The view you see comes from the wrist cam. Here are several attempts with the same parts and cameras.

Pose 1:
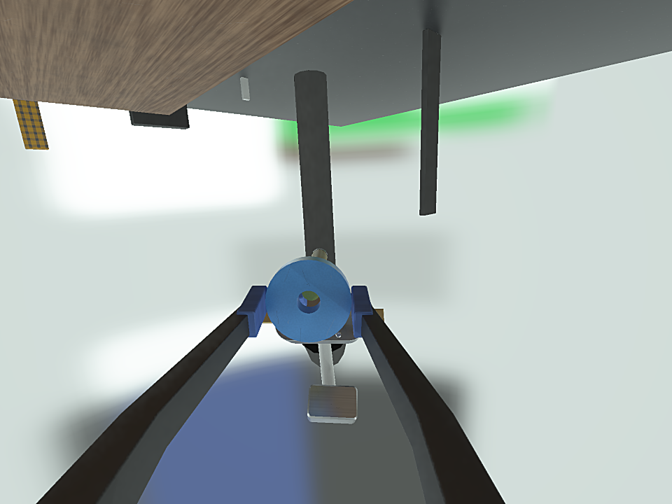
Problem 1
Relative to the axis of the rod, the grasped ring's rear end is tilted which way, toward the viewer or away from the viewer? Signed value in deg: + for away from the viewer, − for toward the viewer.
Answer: 0
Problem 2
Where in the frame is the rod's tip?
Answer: (311, 291)
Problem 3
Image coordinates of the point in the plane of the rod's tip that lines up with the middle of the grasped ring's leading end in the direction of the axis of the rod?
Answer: (311, 291)

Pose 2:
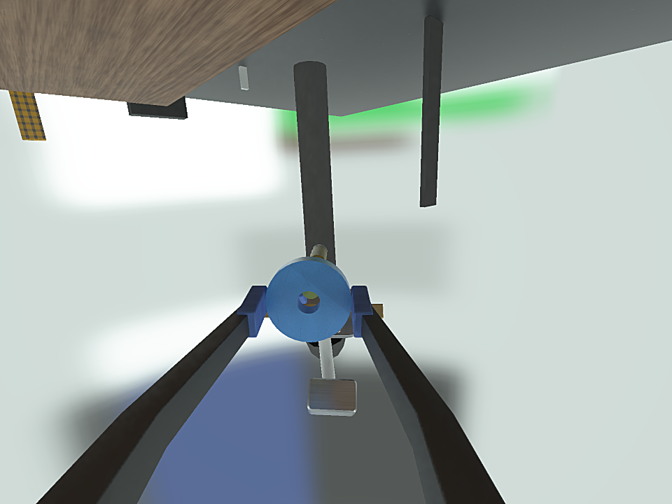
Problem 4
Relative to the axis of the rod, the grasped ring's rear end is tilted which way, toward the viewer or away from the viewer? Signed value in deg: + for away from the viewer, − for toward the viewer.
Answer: 0
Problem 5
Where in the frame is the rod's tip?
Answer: (310, 290)
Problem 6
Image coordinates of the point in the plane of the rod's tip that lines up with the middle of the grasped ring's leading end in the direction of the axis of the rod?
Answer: (311, 289)
